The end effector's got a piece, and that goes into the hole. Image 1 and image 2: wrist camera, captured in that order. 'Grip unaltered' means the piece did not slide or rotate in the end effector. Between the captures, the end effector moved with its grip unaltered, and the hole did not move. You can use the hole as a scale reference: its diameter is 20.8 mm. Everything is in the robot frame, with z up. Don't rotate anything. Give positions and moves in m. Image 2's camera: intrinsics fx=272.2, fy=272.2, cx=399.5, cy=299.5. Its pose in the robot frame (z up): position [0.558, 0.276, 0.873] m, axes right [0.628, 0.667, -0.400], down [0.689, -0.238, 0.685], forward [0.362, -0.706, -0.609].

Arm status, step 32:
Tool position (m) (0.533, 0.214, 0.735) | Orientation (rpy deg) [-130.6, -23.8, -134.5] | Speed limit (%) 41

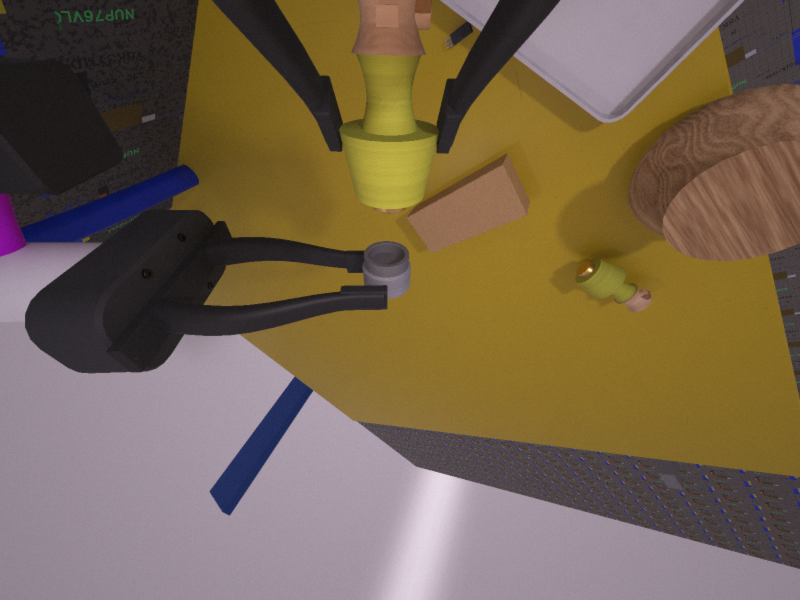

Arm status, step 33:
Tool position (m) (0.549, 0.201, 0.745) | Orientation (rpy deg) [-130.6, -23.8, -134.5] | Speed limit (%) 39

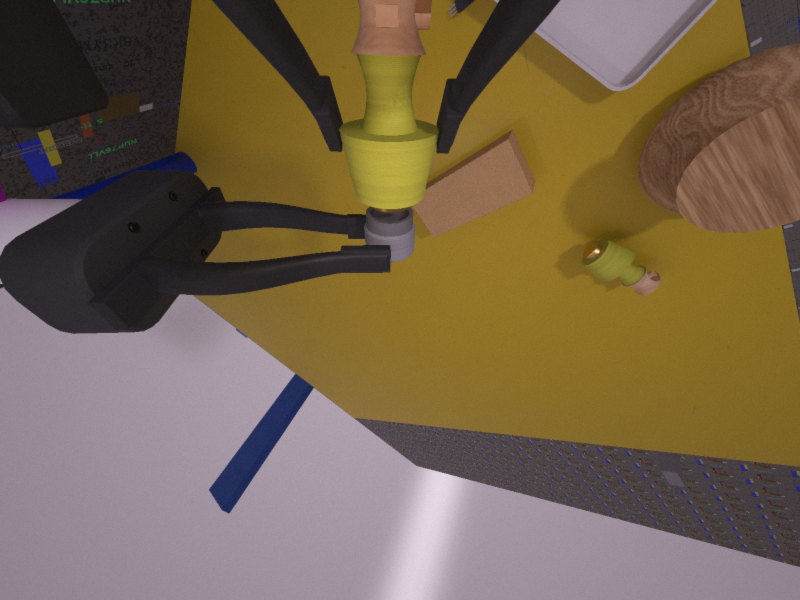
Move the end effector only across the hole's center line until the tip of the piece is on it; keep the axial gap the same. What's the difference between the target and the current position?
(0.000, 0.001, 0.002)
